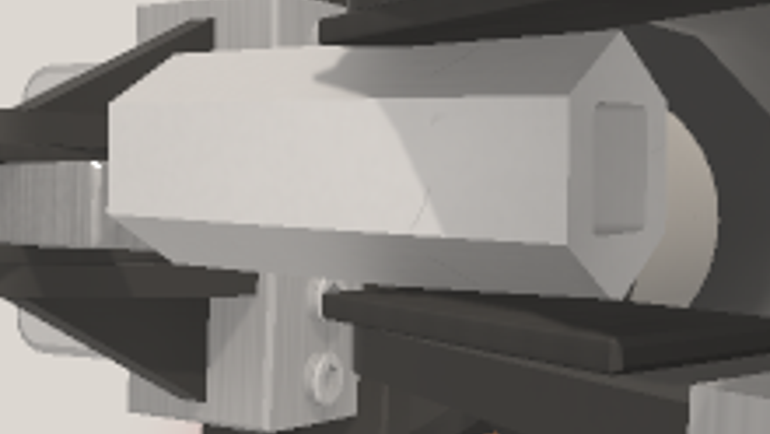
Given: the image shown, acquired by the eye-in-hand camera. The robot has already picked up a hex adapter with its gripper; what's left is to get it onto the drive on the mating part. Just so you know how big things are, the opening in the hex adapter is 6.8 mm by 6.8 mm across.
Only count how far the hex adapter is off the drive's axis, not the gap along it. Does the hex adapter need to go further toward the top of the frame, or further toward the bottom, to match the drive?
Further toward the bottom
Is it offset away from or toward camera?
Toward
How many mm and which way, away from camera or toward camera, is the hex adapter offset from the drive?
0.9 mm toward the camera.
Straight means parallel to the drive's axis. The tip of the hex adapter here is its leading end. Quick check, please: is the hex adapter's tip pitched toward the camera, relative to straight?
Yes
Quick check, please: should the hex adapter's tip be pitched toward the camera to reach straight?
No
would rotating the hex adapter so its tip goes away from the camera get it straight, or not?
yes
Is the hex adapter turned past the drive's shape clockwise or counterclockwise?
counterclockwise
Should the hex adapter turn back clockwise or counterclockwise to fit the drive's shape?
clockwise
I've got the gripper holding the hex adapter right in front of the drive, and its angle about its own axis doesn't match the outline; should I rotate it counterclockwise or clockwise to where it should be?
Rotate it 3° clockwise.
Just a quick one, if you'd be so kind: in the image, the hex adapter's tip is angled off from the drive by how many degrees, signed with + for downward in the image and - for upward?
-2°
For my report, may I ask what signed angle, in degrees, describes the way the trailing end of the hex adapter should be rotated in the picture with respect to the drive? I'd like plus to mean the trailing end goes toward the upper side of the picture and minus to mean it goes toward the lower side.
+2°
